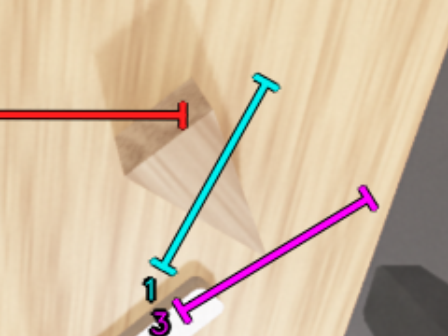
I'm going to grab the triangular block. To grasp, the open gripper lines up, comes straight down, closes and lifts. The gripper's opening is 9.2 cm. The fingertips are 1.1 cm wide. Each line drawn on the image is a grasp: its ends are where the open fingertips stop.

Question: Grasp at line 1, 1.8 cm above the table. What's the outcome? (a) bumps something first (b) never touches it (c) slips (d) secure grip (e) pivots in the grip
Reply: d
